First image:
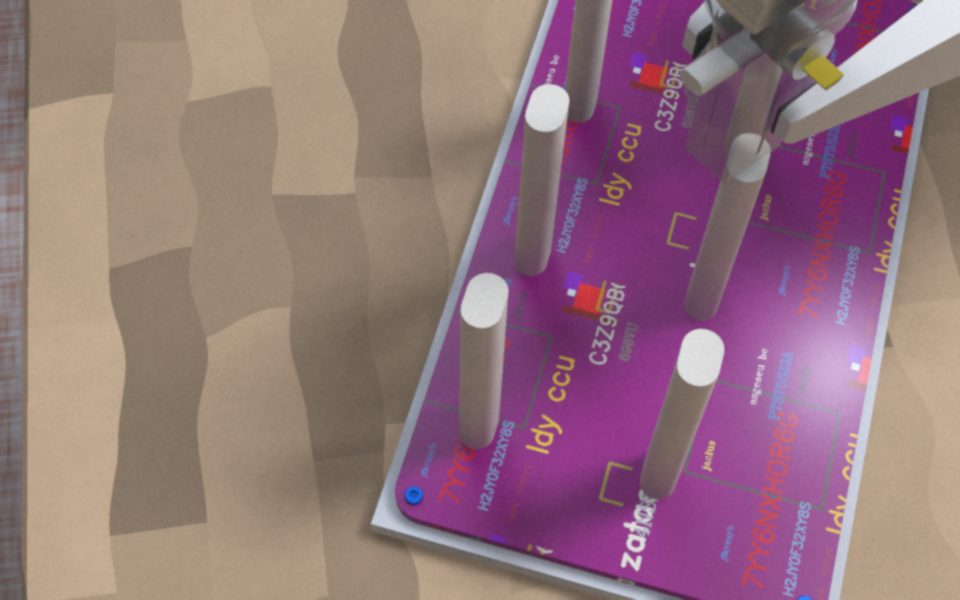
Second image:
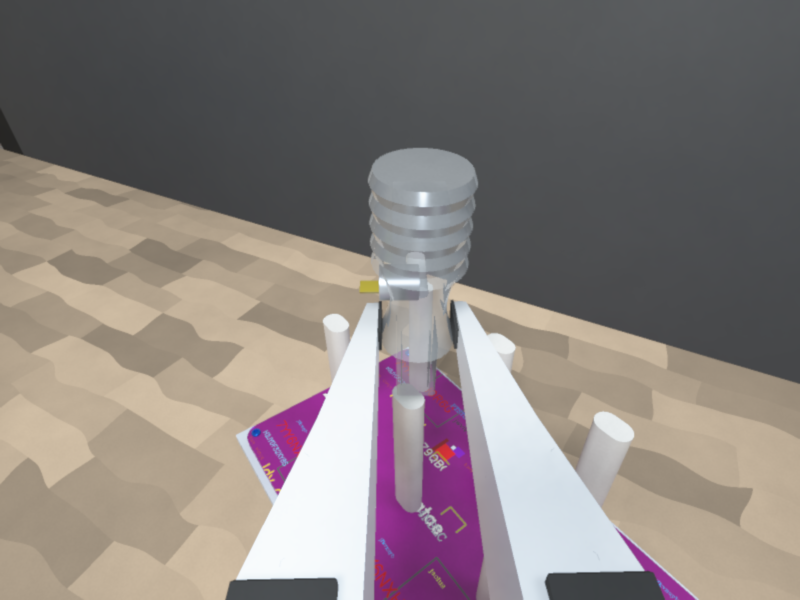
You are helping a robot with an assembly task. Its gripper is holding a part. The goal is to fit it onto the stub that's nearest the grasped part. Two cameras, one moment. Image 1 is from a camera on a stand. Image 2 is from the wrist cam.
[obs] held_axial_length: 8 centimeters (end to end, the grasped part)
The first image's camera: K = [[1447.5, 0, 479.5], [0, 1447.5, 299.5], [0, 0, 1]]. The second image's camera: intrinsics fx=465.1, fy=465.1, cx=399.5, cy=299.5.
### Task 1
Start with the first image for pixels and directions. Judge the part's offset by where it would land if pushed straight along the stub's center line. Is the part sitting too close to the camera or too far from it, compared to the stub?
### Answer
Too close
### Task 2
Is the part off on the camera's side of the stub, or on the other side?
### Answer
the camera's side
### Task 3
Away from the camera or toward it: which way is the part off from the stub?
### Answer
toward
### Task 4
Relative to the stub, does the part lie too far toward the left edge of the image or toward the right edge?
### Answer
It lies too far toward the left edge.
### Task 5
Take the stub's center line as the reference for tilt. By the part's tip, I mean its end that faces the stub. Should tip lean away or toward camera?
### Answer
away
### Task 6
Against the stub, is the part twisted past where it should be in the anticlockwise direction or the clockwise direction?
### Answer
clockwise
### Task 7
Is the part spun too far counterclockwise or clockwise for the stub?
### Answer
Clockwise
